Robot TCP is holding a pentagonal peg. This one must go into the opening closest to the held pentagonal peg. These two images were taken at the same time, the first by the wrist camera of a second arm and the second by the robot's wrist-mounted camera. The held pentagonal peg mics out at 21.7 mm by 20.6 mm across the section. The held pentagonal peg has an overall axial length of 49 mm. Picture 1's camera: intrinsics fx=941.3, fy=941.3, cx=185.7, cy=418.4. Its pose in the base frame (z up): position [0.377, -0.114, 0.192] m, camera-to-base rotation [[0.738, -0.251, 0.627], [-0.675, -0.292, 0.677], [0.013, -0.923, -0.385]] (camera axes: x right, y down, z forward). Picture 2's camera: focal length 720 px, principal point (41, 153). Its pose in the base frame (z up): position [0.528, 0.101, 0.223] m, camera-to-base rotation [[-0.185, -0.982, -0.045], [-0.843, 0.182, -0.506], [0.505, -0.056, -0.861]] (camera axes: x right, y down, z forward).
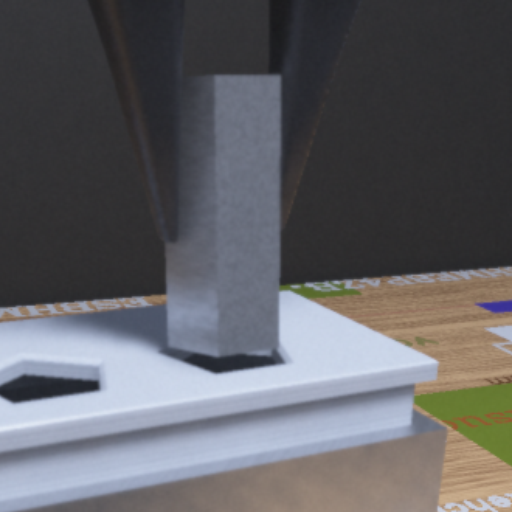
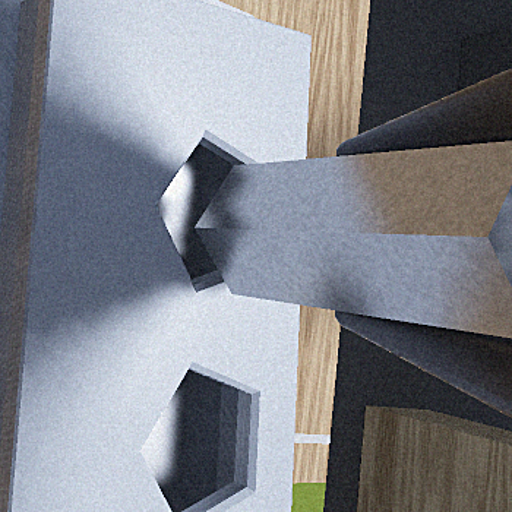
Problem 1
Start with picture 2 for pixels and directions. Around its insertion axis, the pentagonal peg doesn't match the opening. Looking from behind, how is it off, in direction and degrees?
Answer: Counter-clockwise by 2.5°
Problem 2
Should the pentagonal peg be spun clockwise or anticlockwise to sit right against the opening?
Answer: clockwise
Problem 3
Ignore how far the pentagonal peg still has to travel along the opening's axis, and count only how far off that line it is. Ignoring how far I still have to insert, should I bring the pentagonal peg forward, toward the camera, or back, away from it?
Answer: I should bring it forward.
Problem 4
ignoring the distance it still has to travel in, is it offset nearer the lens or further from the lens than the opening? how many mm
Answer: further from the lens, 4 mm
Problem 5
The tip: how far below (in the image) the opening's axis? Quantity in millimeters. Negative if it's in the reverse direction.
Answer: 3
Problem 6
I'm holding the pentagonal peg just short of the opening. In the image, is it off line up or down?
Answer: down
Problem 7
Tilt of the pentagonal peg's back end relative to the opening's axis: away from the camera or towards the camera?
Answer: Towards
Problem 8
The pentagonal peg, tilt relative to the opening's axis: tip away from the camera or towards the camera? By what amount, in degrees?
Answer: 5.7° away
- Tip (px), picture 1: (225, 343)
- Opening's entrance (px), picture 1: (228, 350)
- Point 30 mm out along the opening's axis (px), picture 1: (232, 201)
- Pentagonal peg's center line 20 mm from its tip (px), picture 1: (224, 240)
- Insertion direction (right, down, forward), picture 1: [-0.01, 0.92, 0.39]
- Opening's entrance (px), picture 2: (220, 212)
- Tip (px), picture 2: (249, 230)
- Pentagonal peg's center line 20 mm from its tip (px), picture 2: (341, 233)
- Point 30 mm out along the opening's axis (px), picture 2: (378, 215)
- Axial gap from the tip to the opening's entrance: 3 mm
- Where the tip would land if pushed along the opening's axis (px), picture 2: (235, 229)
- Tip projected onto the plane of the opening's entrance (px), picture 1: (224, 357)
